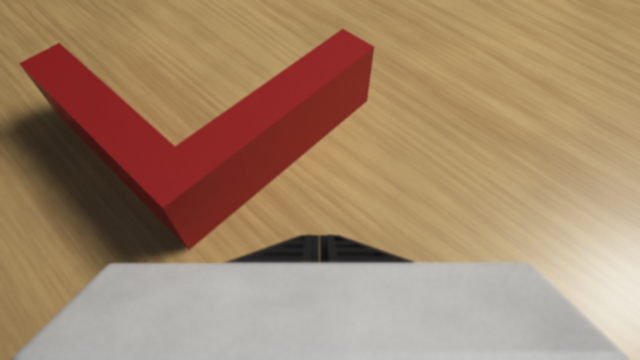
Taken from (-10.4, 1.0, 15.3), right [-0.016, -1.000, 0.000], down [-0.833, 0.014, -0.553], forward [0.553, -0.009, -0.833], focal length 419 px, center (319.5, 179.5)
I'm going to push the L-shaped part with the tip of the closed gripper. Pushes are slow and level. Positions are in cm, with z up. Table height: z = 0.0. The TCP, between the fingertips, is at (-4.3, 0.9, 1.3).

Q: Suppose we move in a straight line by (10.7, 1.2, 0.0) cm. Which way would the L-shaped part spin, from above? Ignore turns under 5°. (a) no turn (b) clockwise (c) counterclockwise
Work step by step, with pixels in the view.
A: The push goes from (319, 253) to (292, 54).
In the view, it goes mostly up.
The center of mass is at (200, 130). Projected to the push's height, it's at (202, 135).
The push's line passes right of the center of mass.
Pushing up, right of the center of mass, turns it counterclockwise.
Answer: c

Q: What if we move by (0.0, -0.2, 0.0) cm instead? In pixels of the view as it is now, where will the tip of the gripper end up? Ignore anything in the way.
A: (326, 253)

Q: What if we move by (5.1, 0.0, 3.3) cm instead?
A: (317, 83)
